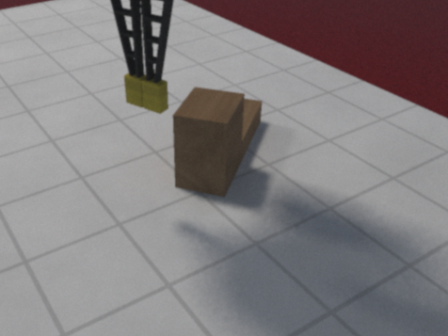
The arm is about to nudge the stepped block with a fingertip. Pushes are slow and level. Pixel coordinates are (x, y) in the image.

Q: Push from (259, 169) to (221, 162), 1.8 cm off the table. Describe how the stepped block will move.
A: It slides, and turns clockwise by about 15° (seen from above).
